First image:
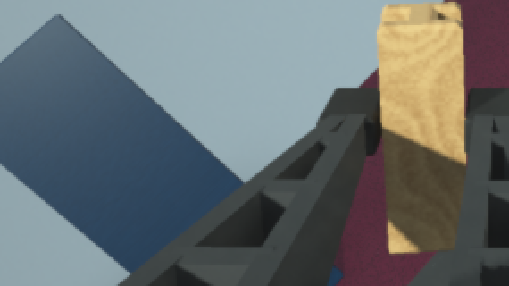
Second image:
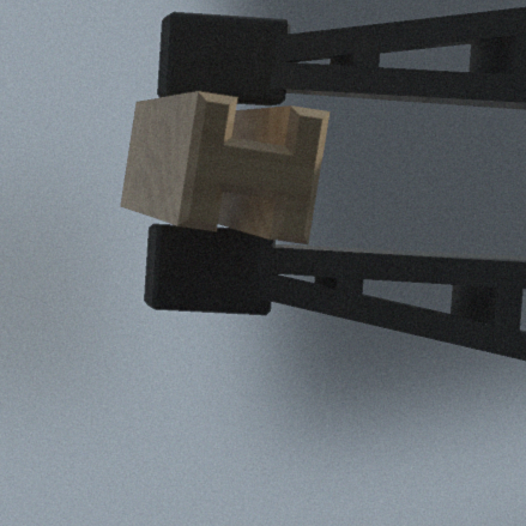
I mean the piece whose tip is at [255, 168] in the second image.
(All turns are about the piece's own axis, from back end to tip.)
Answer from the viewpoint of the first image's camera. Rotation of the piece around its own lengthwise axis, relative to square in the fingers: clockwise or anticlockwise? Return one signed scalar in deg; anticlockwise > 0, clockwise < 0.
5

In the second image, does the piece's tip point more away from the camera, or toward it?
Toward

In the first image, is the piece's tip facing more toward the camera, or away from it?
Away

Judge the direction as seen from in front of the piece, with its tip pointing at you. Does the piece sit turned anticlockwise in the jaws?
No

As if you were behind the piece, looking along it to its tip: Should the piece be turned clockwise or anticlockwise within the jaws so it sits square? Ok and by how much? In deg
Clockwise, 5°
